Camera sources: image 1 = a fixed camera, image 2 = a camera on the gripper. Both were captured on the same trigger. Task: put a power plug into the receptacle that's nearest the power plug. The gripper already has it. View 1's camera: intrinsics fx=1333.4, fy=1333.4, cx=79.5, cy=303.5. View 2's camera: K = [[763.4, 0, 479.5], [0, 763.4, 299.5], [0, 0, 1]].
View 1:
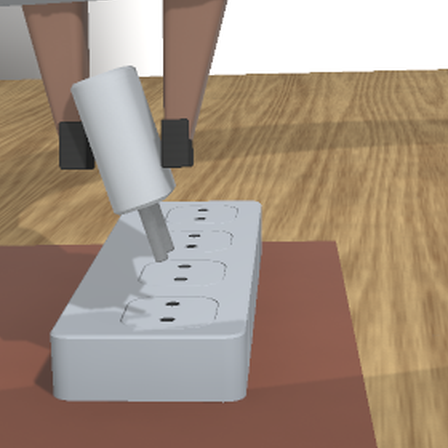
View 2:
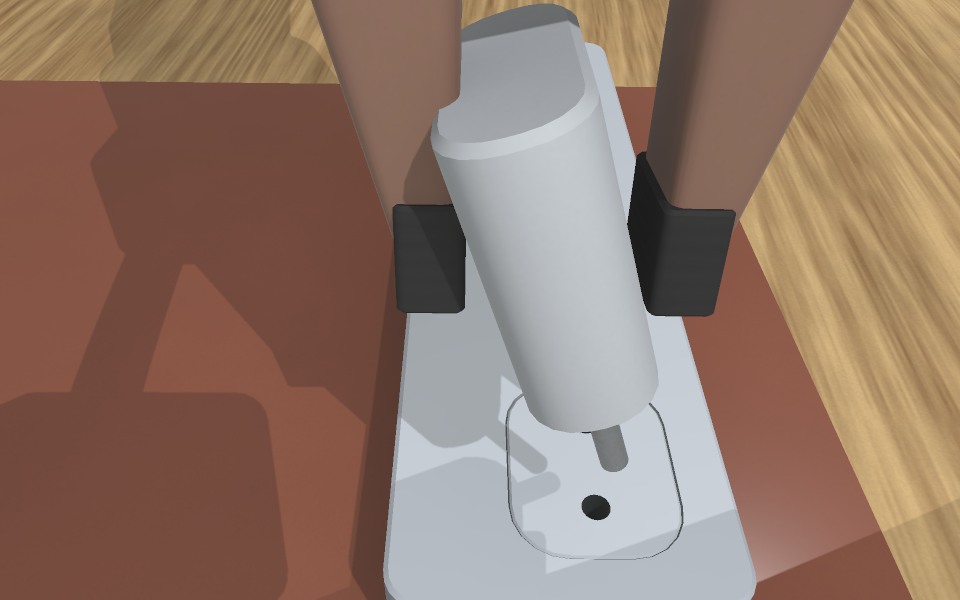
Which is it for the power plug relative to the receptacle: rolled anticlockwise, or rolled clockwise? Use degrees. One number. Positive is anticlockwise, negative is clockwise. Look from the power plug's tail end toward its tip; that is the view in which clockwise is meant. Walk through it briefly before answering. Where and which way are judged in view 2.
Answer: Across its tip, its midline runs from (594, 420) to (619, 415)
Matched to the receptacle, that would run from (594, 420) to (619, 415)
So it's rolled about 0°
Final answer: 0
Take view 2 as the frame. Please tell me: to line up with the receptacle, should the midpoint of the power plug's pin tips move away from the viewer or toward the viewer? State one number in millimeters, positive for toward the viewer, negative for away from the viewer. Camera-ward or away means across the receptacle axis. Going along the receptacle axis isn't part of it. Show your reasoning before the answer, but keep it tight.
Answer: View 2: tip at (607, 417), receptacle at (590, 463)
View 1: tip at (165, 256), receptacle at (170, 311)
Let g be the gap along the axis, d the offset away from view 2's camera, and s the offset to the right in view 2
s ≈ 1.3 mm
In view 2 it looks 7.8 mm out along the axis: 0.6 g + 0.8 d - 0.01 s = 7.8
In view 1 it looks 18.2 mm out along the axis: 0.96 g + 0.26 d - 0.1 s = 18.2
Solving: g = 20.6 mm, d = -5.7 mm
Final answer: -5.7
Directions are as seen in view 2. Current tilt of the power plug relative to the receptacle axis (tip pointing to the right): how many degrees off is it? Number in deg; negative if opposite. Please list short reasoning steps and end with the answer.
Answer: Tip at (607, 417)
50 mm back along its center line: (532, 153)
If it were straight, that would be at (663, 154)
The difference has a component of 129.1 px to the left
At about 8.15 px/mm, that's 129.1 / 8.15 = 15.8 mm
Its tail end leans asin(15.8 / 50) = 18° that way, so its tip points to the right
Final answer: +18
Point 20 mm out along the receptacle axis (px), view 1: (168, 253)
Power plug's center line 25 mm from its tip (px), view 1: (140, 183)
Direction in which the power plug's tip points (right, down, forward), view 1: [0.34, 0.93, 0.13]
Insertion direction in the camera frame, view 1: [0.05, 0.96, 0.27]
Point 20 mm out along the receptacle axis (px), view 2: (604, 393)
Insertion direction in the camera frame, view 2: [-0.02, 0.74, 0.68]
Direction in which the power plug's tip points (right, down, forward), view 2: [0.29, 0.76, 0.59]
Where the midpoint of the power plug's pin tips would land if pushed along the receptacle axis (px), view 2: (591, 488)
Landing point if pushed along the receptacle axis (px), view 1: (167, 316)
